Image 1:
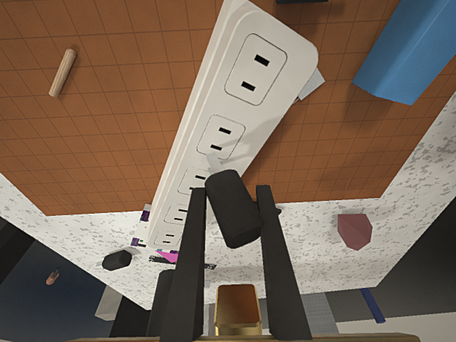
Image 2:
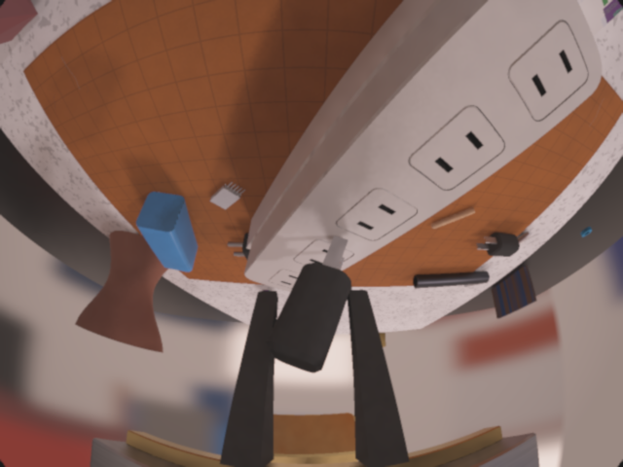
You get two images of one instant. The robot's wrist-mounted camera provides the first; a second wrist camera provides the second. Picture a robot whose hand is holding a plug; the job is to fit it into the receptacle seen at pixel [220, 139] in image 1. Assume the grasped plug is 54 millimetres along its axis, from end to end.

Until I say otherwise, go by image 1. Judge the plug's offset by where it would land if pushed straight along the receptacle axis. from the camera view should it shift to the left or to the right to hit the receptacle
to the right
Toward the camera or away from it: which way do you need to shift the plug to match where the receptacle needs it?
Toward
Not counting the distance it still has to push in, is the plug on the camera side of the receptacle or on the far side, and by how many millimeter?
On the far side, 14 mm.
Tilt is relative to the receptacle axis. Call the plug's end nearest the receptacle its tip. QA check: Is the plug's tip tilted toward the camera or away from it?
The tip is tilted 9.1° toward the camera.
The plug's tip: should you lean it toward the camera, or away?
away
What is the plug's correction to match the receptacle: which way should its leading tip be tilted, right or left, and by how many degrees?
Right, 14.3 degrees
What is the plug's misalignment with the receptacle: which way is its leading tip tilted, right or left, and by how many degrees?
Left, 14.3 degrees
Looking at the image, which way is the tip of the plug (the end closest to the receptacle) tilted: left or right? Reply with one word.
left
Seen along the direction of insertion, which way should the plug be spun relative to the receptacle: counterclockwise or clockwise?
It should be spun clockwise.
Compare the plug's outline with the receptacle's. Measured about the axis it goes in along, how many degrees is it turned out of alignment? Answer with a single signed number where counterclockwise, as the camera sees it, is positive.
+29.8 degrees
